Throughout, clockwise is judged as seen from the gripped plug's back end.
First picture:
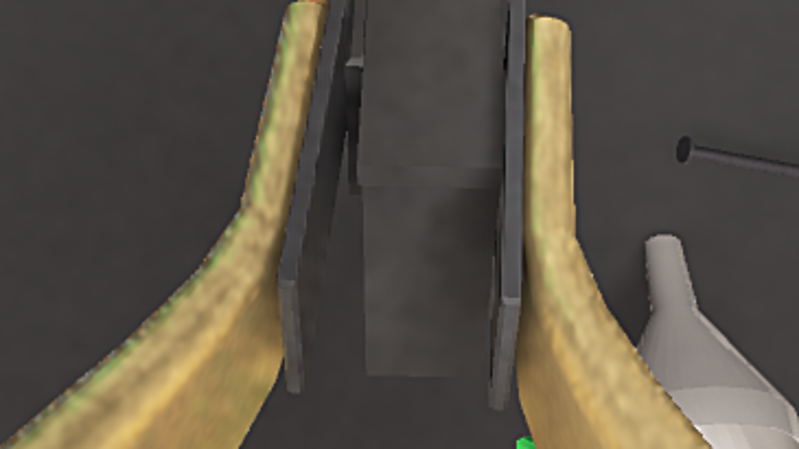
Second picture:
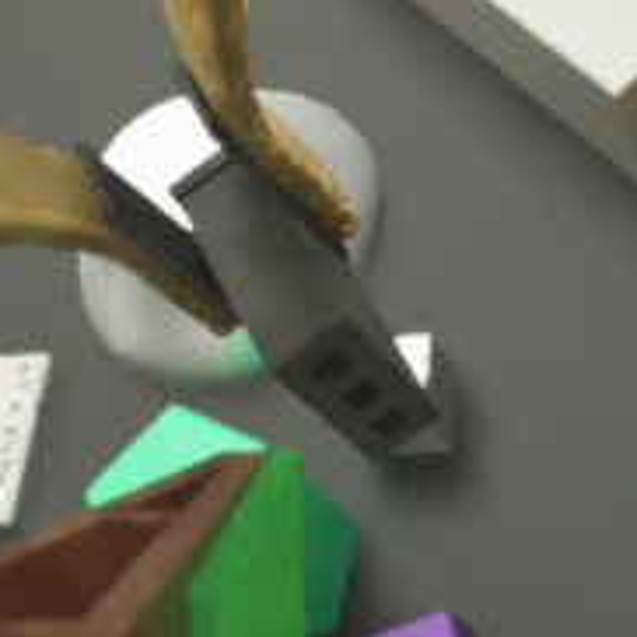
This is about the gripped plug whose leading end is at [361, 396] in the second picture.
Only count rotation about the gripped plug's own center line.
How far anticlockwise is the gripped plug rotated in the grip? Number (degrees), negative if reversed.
3.8
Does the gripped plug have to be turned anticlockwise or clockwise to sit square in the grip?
clockwise
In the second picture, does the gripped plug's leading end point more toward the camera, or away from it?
toward
